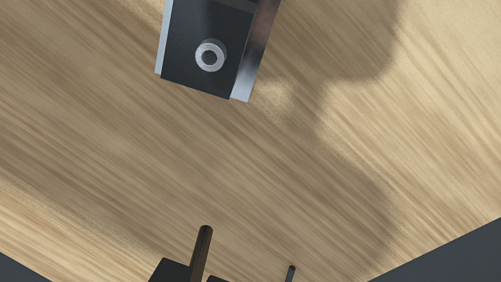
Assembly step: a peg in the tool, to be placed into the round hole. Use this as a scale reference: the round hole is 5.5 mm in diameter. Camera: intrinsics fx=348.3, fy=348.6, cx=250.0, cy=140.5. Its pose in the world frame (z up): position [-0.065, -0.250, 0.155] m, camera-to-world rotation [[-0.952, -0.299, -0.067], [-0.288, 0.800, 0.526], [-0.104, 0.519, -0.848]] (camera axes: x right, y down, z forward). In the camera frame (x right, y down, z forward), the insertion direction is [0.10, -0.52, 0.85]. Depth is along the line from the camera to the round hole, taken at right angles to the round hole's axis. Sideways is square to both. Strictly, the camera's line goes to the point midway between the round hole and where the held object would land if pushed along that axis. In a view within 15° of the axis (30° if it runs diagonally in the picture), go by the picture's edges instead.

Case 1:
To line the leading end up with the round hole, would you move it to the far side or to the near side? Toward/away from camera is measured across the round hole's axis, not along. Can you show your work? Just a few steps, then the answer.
Leading end at [206, 229], round hole at [209, 58]
Gap along the axis ≈ 38.0 mm
Pushed straight in, it lands at [225, 162]
Its miss has a component of 89.8 px to the far side
Scale that way ≈ 2.26 px/mm
Offset = 89.8 / 2.26 = 39.7 mm
So: Near side
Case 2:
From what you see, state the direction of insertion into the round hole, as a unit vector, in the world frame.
[0.00, 0.00, -1.00]
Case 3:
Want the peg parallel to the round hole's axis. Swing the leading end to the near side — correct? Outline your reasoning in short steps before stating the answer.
If it were straight, the peg would be seen about 47° from end-on
It's seen about 44° from end-on
Its tail end leans 47 - 44 = 3° to the near side, so its leading end points to the far side
So: Yes
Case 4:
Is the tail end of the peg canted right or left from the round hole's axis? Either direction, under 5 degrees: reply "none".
none
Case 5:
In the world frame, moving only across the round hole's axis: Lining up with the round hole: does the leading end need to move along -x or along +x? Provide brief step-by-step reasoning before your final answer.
Move right ≈ -20.5 mm, along [-1.00, 0.09, 0.00]
Move to the far side ≈ -39.7 mm, along [0.09, 1.00, 0.00]
x: -20.5 × -1.0 + -39.7 × 0.09 = 16.9 mm
So: +x
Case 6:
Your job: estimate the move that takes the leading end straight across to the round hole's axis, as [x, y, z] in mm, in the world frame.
[16.9, -41.4, 0.0]
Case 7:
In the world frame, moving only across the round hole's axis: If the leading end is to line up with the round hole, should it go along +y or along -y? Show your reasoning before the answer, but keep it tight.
Move right ≈ -20.5 mm, along [-1.00, 0.09, 0.00]
Move to the far side ≈ -39.7 mm, along [0.09, 1.00, 0.00]
y: -20.5 × 0.09 + -39.7 × 1.0 = -41.5 mm
So: -y
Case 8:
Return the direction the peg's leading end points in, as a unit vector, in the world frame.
[0.02, 0.06, -1.00]
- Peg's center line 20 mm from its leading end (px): [193, 279]
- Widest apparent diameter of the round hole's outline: 16 px
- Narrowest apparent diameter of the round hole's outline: 14 px
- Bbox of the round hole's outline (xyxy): [201, 50, 216, 65]
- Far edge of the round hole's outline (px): [206, 64]
